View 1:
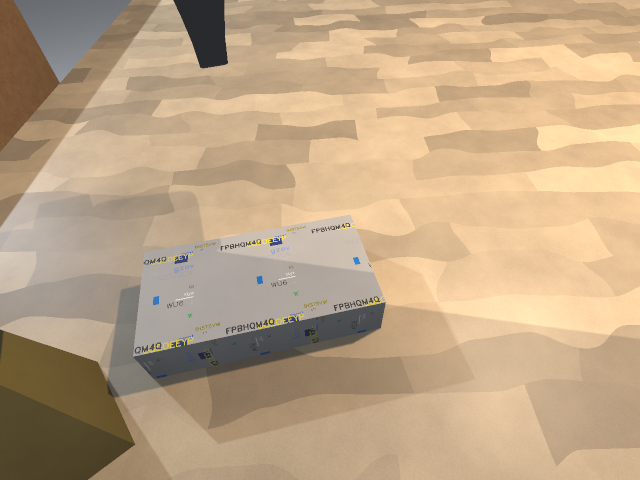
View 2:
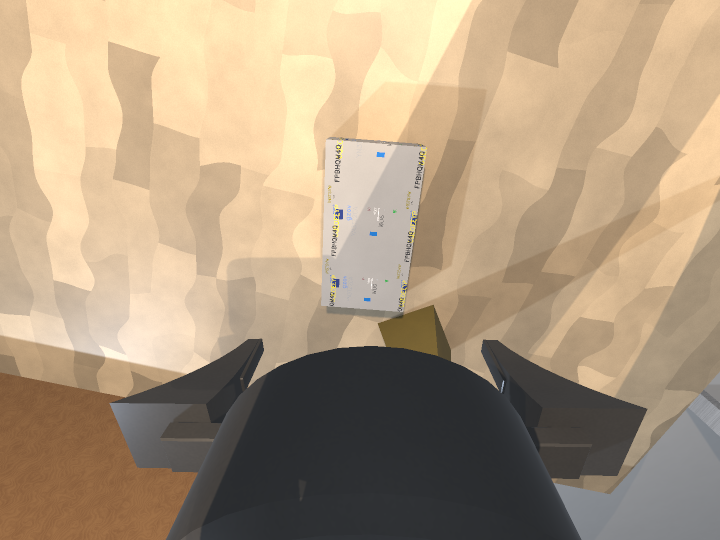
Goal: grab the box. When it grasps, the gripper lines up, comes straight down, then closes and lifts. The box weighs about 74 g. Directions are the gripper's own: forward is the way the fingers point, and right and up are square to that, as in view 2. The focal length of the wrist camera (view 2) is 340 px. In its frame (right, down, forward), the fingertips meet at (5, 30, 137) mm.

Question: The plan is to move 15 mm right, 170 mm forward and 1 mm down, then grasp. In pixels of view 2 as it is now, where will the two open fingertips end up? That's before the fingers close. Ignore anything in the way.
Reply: (337, 224) and (440, 223)

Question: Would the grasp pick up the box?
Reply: No.

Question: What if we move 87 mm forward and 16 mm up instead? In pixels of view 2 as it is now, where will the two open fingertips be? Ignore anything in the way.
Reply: (300, 237) and (443, 236)

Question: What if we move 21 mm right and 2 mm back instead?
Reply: (314, 348) and (538, 349)

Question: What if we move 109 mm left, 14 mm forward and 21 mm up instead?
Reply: (13, 282) and (215, 282)

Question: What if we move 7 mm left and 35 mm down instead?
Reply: (259, 407) and (456, 409)

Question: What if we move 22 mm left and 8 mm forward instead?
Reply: (218, 332) and (423, 333)

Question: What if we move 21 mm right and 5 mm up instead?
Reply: (312, 334) and (536, 335)

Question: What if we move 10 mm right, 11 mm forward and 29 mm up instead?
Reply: (287, 267) and (510, 267)
